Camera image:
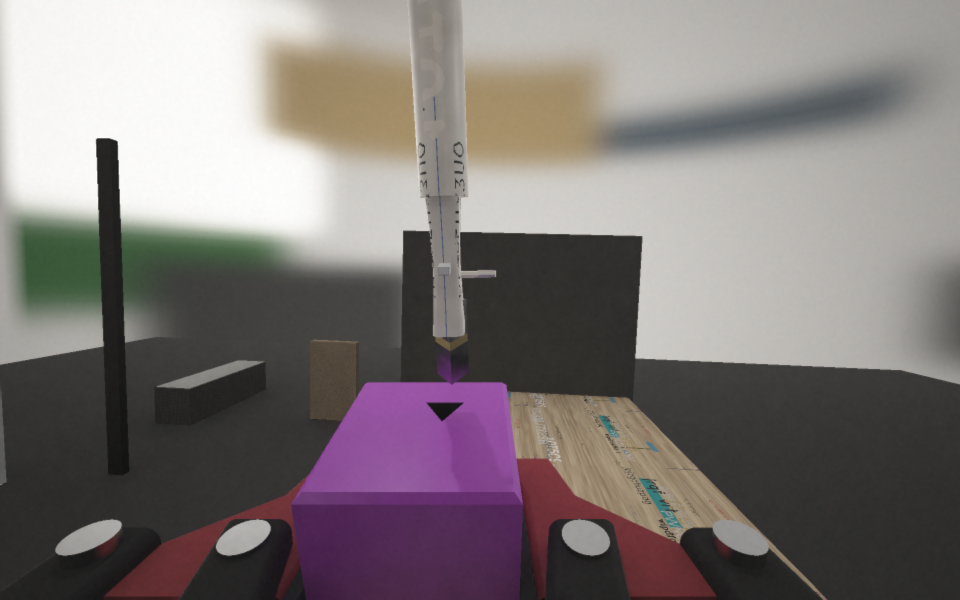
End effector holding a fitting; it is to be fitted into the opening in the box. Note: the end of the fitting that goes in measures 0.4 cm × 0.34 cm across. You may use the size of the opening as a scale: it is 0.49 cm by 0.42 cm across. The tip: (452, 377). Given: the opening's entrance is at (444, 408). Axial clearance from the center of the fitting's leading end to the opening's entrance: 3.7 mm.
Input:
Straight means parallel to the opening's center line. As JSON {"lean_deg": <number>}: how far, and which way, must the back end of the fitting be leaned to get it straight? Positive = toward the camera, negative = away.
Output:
{"lean_deg": 2}
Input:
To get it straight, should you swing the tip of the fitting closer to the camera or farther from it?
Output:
farther
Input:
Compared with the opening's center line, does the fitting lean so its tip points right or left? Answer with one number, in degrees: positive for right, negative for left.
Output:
1
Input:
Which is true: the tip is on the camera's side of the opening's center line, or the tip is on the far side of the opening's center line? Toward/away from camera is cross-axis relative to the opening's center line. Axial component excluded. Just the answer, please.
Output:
far side
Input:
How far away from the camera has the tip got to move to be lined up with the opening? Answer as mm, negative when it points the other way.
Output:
-1
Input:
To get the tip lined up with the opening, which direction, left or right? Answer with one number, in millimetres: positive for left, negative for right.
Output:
1
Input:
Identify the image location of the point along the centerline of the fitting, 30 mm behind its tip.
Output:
(440, 111)
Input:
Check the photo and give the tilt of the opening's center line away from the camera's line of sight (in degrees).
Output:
59 deg
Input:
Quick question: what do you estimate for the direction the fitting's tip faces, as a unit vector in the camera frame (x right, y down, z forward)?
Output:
[0.03, 0.97, 0.23]
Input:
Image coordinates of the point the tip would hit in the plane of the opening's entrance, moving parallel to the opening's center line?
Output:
(453, 403)
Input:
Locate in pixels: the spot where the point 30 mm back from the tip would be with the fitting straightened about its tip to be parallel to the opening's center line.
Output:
(447, 109)
